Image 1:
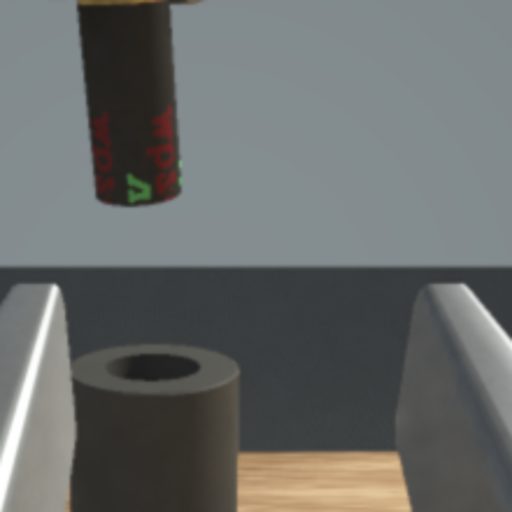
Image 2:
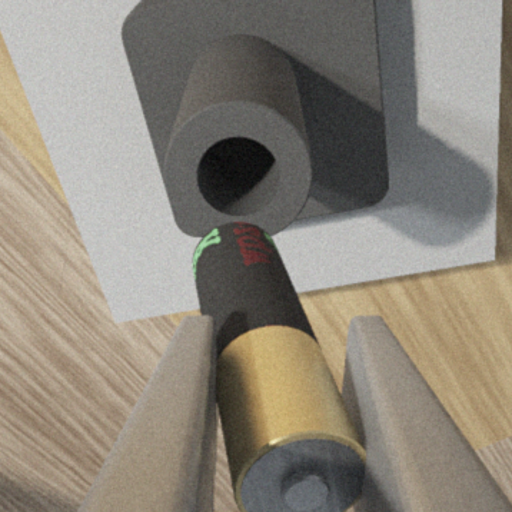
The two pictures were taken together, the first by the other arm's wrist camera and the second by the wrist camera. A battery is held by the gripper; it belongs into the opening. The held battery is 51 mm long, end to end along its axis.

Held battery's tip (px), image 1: (139, 195)
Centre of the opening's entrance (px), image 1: (152, 366)
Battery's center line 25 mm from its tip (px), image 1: (126, 39)
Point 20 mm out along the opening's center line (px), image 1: (151, 251)
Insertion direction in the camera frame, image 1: [0.00, 0.97, 0.25]
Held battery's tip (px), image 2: (235, 261)
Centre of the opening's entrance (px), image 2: (238, 177)
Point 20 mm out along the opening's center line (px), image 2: (236, 222)
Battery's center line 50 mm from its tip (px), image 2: (303, 486)
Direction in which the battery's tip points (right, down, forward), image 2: [-0.16, -0.56, 0.81]
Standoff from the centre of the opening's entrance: 29.1 mm
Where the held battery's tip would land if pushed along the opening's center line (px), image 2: (238, 189)
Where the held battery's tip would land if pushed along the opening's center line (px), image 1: (141, 364)
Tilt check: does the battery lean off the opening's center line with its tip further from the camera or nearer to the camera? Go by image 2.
Further
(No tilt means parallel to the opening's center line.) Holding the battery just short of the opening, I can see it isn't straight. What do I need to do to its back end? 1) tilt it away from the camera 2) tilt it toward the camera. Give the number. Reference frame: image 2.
1
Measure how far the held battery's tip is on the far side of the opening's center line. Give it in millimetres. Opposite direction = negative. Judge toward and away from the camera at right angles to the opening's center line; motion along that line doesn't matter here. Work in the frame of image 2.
2.5
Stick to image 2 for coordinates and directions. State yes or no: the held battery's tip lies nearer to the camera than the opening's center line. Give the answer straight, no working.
No
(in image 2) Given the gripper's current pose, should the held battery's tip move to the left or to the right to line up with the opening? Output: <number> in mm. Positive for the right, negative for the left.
-0.2
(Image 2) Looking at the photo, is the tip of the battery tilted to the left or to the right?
To the left.
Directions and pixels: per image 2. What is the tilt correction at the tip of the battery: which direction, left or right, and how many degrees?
Right, 9.1°
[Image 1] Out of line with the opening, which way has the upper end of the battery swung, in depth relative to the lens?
Toward the lens
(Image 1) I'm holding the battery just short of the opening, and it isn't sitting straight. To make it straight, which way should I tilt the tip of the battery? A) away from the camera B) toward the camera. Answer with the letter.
B
